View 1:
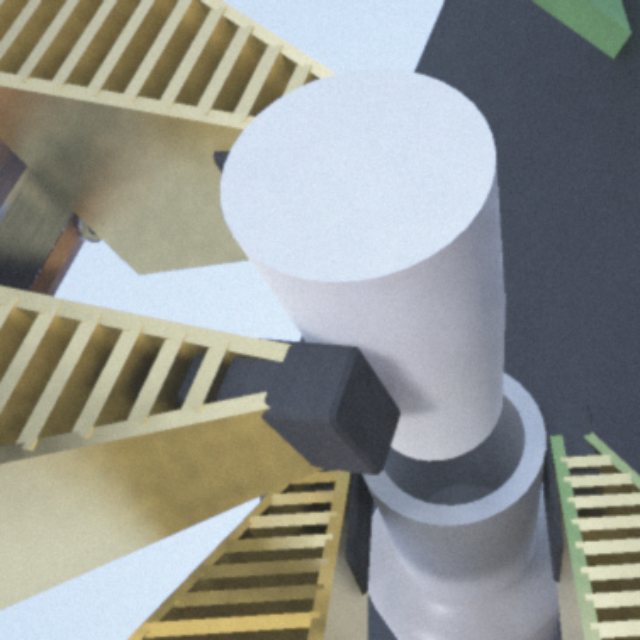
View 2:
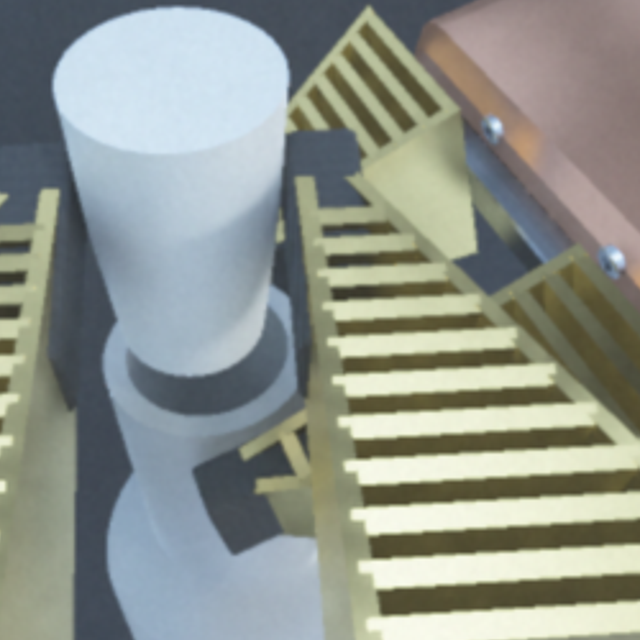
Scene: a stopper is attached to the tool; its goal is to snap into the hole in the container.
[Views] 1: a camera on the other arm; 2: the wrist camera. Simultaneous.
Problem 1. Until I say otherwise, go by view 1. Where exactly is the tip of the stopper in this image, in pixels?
(437, 400)

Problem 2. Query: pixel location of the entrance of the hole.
(451, 438)

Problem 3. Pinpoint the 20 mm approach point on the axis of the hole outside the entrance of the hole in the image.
(439, 366)

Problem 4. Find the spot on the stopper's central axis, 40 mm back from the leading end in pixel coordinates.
(366, 196)

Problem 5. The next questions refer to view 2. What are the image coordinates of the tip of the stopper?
(192, 317)

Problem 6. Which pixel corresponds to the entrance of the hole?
(206, 348)

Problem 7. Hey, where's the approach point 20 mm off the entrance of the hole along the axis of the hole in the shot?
(189, 256)

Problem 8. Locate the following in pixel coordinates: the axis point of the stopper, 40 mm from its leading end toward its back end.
(173, 98)

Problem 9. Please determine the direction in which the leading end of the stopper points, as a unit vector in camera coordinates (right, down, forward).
[0.01, 0.67, 0.74]

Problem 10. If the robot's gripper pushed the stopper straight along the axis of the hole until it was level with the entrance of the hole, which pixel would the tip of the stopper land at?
(201, 358)

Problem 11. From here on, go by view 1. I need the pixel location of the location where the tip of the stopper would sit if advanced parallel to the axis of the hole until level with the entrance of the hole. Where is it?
(442, 431)

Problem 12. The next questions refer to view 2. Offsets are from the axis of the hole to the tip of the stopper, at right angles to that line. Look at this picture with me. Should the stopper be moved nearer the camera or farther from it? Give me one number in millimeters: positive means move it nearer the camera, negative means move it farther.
-1.6 mm

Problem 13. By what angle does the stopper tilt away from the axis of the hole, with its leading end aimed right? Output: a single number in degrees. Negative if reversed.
-4.0

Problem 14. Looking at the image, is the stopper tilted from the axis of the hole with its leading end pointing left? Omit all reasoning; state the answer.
yes

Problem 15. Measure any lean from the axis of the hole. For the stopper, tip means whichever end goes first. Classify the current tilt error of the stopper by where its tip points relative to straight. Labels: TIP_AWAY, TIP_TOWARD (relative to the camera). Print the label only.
TIP_AWAY

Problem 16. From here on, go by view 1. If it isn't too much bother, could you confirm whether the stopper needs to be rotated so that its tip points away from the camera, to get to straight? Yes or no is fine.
No

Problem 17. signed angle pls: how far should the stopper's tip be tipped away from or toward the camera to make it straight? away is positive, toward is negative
-2.8°
